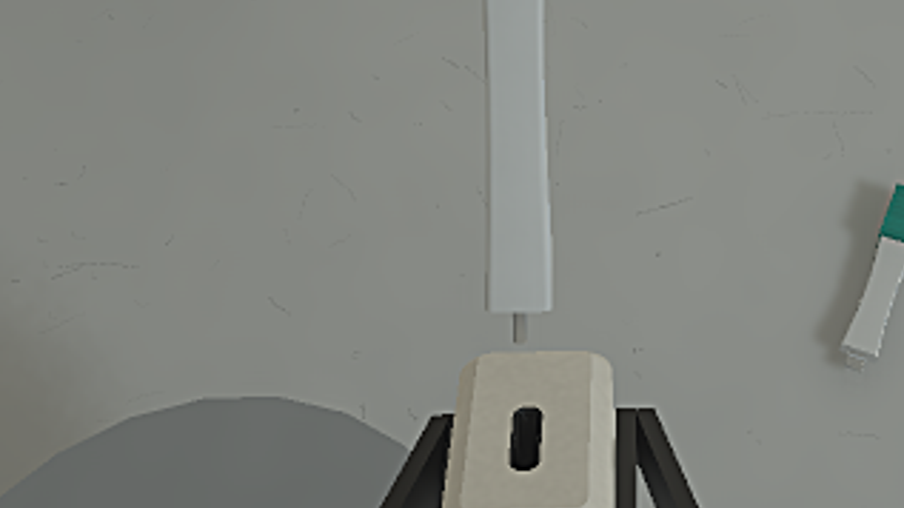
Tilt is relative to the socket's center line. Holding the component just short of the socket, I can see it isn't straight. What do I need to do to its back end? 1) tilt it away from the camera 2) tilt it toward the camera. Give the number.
2
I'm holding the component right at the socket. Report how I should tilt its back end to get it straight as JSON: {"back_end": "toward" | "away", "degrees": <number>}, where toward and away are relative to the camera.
{"back_end": "toward", "degrees": 3}
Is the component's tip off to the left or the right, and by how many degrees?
The left, 3°
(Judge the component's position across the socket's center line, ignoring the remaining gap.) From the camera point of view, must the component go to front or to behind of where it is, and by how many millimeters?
To front, 3.2 mm
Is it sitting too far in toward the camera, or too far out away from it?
Too far out away from it
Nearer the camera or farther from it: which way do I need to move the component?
Nearer the camera.
